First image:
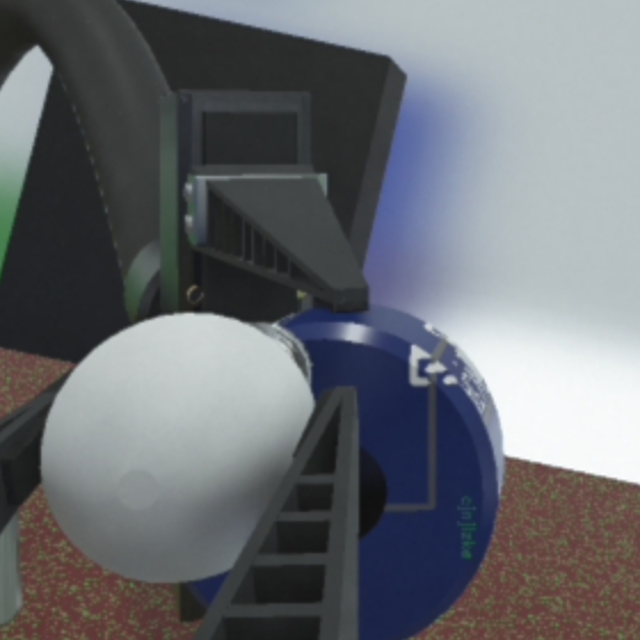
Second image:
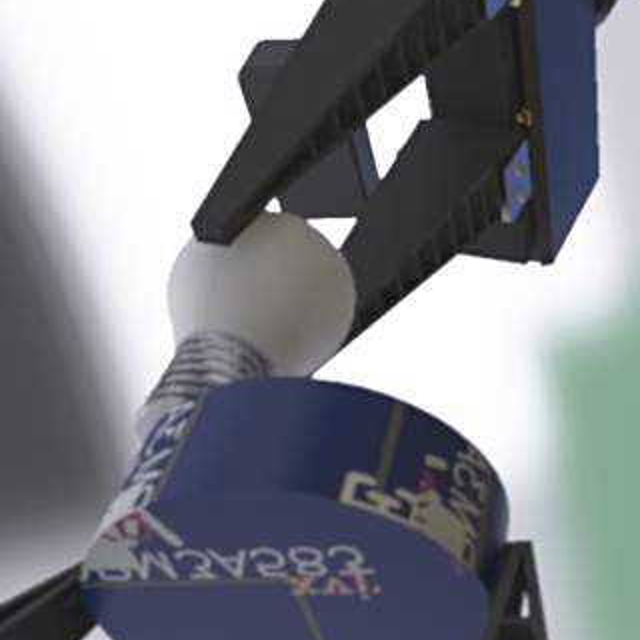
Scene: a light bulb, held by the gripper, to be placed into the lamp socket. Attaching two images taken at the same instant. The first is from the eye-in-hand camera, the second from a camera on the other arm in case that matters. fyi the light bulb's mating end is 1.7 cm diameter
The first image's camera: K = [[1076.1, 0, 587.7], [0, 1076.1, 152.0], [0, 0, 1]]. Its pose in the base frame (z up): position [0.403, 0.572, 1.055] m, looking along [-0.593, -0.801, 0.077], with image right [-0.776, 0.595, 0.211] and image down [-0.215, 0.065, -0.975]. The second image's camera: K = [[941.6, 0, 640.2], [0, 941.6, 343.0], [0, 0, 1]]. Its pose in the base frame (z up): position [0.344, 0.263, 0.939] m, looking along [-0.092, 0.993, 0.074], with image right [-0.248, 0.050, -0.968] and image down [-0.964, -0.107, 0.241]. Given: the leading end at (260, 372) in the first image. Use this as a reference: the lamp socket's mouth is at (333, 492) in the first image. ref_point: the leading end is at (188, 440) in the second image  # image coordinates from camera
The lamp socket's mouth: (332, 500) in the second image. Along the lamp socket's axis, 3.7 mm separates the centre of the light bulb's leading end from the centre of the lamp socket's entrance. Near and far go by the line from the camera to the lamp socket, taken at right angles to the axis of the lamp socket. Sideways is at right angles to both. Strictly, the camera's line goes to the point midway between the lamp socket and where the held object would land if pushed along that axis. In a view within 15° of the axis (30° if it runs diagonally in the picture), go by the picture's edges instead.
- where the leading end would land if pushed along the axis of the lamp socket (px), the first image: (266, 367)
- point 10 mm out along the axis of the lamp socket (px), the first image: (319, 514)
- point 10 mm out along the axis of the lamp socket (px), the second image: (345, 453)
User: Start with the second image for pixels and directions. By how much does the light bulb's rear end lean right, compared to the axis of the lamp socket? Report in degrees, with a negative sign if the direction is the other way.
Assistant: 1.9
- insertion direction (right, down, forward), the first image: [-0.02, -0.02, 1.00]
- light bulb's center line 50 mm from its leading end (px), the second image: (284, 257)
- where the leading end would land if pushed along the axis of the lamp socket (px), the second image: (179, 458)
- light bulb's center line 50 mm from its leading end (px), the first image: (148, 479)
